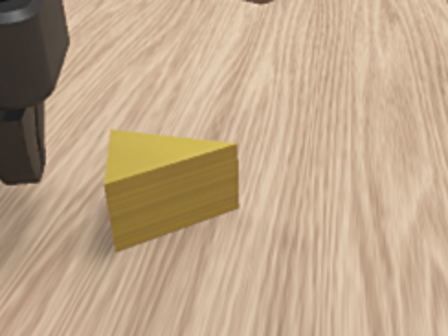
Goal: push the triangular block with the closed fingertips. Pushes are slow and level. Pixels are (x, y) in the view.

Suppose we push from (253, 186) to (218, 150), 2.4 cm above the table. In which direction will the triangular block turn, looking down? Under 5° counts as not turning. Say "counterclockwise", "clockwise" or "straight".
counterclockwise
